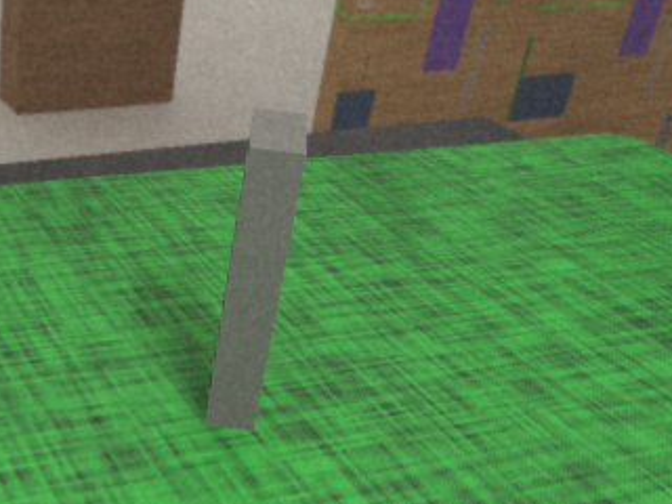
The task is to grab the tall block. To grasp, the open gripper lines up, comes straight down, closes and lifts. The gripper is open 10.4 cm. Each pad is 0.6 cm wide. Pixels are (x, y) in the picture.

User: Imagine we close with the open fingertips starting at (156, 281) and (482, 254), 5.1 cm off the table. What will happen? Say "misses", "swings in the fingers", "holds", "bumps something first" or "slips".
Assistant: holds
